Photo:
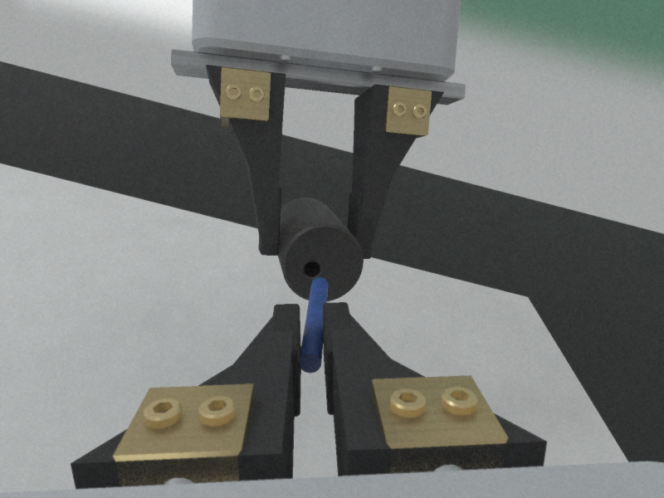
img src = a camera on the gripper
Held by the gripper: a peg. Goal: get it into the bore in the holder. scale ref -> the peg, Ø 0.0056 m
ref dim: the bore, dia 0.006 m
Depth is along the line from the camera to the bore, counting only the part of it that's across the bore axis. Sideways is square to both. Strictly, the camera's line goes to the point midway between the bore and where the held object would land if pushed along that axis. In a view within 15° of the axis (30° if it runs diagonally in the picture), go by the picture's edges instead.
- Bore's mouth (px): (312, 270)
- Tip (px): (319, 285)
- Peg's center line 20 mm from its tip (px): (316, 313)
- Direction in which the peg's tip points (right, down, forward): [0.02, -0.36, 0.93]
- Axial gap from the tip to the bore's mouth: 15.8 mm
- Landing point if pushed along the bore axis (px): (312, 270)

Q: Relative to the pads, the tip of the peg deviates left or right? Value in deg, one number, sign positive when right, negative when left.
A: 5
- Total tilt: 13°
